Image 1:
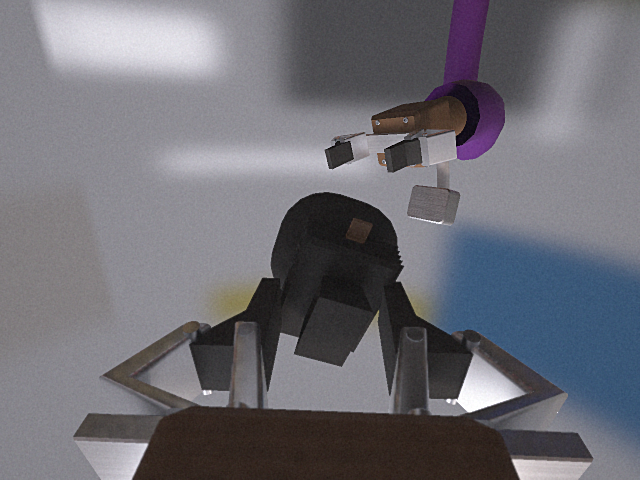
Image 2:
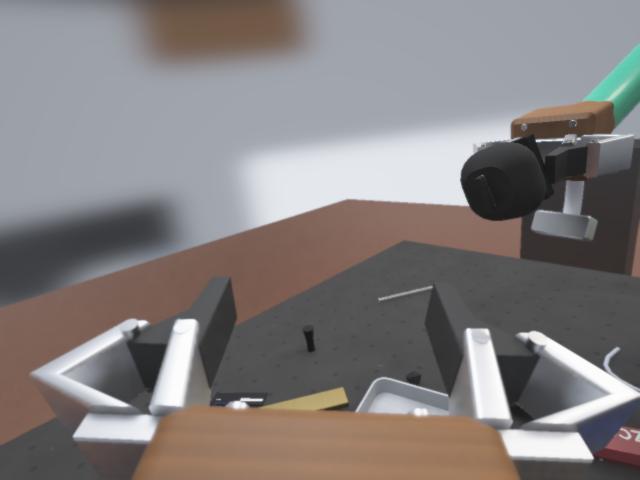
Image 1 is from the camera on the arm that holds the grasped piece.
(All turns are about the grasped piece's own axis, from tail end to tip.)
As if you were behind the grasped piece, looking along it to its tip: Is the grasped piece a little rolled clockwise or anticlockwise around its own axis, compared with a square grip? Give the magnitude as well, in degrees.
clockwise, 19°

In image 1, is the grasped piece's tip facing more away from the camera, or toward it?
away
